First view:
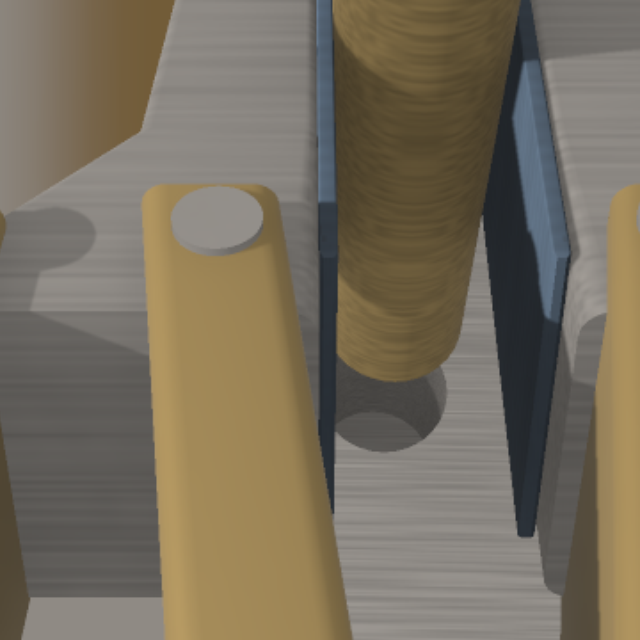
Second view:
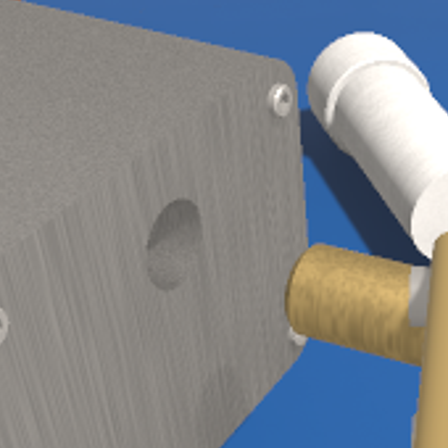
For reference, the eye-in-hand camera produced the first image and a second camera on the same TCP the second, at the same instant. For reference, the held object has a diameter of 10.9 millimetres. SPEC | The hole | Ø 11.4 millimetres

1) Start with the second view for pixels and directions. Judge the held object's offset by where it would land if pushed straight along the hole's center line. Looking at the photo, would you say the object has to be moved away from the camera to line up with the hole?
Yes

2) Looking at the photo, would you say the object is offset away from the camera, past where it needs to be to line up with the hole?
No

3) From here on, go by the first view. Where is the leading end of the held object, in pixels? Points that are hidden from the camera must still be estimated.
[392, 323]

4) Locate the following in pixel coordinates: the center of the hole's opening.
[382, 390]

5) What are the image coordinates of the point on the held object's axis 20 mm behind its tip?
[404, 205]

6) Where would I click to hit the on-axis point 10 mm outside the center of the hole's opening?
[387, 348]

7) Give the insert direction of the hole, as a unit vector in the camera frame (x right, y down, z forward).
[0.00, 0.47, 0.88]

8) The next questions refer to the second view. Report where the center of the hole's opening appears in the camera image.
[175, 245]

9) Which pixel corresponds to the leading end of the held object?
[302, 287]

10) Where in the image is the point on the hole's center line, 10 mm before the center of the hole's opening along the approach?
[247, 265]

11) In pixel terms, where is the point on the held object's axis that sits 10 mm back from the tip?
[382, 307]

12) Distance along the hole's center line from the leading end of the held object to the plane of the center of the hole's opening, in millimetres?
18.0 mm

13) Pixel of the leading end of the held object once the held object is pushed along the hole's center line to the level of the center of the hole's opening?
[170, 249]

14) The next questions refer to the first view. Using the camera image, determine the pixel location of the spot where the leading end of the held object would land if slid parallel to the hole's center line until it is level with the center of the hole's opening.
[382, 401]
